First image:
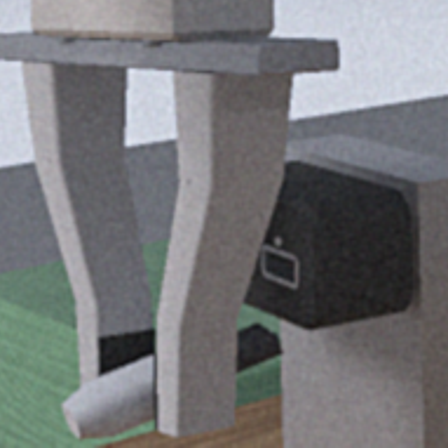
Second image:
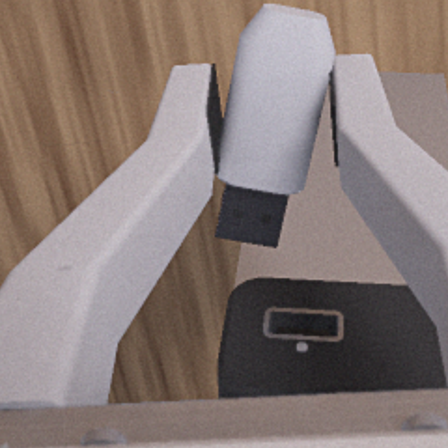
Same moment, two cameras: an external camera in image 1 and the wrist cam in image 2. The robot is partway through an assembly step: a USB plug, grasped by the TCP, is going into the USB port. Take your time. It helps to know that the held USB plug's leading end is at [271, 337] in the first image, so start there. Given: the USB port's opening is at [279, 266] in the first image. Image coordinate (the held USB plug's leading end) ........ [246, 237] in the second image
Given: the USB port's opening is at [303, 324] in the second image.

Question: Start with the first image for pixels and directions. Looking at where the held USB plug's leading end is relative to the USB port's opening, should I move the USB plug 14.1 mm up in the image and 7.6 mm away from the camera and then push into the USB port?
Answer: No. Swing the USB plug's tail end 11° up in the image and 15° towards the camera, pivoting on its tip. Twist it 4° clockwise, as seen from its tail end. Then make that move, and push it straight in.

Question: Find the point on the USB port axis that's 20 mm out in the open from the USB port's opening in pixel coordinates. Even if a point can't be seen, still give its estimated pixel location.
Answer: [200, 280]

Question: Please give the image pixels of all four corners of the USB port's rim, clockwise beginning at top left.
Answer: [264, 248], [295, 260], [296, 284], [264, 272]

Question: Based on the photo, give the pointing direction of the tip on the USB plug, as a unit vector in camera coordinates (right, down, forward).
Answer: [0.90, -0.29, 0.32]

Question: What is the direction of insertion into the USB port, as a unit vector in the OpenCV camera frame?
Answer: [0.85, -0.04, 0.52]

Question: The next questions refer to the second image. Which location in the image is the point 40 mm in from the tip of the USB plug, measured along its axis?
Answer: [289, 38]

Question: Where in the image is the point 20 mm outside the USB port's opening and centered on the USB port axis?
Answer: [305, 241]

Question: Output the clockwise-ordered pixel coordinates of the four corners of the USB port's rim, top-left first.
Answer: [270, 311], [338, 315], [338, 337], [267, 333]

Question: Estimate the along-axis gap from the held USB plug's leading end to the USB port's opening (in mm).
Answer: 9.8 mm

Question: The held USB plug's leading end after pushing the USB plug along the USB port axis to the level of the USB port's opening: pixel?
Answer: [247, 276]

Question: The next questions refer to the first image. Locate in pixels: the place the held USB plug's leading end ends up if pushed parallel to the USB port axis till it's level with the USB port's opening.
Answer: [310, 329]
